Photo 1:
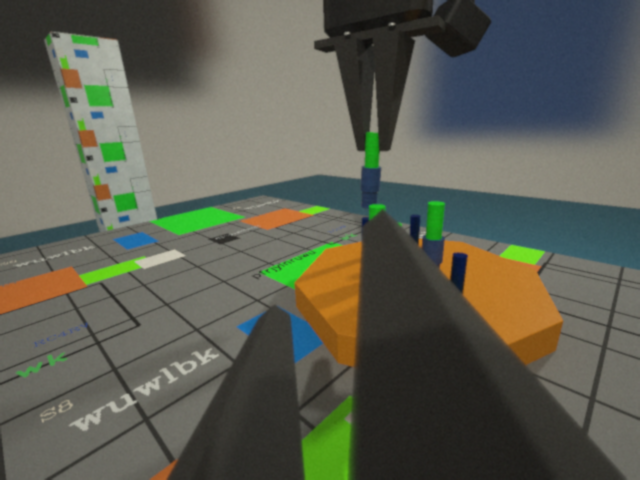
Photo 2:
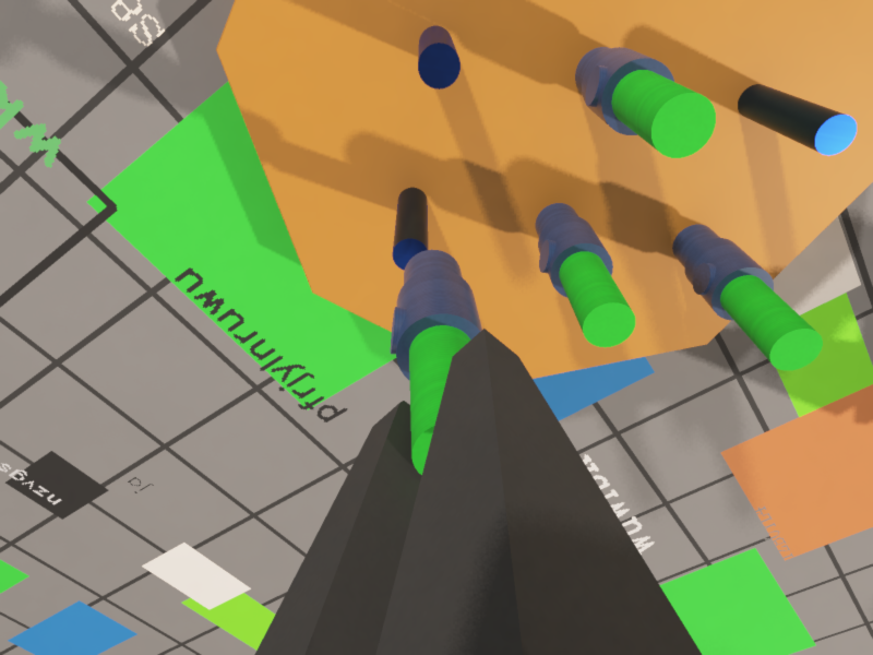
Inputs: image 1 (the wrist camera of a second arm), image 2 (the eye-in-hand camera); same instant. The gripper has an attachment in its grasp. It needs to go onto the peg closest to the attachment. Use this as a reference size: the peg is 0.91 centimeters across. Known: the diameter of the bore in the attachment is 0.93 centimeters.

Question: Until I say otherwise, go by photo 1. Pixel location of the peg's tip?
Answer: [366, 218]

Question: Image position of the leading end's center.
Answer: [368, 206]

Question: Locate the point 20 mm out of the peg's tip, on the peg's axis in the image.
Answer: [366, 196]

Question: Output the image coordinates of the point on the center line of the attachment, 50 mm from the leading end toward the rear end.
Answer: [372, 147]

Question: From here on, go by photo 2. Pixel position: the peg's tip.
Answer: [410, 255]

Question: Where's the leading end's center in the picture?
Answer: [432, 276]

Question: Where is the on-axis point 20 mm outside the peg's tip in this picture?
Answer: [408, 293]

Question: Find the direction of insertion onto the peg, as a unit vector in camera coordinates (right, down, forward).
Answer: [-0.02, -0.53, 0.85]

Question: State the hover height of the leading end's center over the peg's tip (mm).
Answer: 11.9 mm

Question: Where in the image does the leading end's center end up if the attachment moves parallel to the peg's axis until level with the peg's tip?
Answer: [431, 254]

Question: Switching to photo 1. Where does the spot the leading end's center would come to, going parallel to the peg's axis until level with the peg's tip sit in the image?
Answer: [368, 219]

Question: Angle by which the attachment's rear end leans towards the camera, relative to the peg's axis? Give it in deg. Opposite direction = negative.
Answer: 1

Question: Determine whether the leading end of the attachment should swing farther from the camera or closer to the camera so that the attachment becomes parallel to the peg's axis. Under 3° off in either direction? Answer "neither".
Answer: neither

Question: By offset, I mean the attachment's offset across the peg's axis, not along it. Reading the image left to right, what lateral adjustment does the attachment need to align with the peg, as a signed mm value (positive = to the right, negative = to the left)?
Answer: -1.9 mm

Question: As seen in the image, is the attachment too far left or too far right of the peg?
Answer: Too far right

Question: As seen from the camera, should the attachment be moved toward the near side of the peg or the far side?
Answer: far

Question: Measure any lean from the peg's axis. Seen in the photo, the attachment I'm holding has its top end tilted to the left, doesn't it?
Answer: No

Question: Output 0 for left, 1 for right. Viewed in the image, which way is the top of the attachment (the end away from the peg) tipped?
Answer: 1

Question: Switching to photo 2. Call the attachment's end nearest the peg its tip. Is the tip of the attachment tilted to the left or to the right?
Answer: The tip is tilted to the left.

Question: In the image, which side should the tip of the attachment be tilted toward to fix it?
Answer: Right
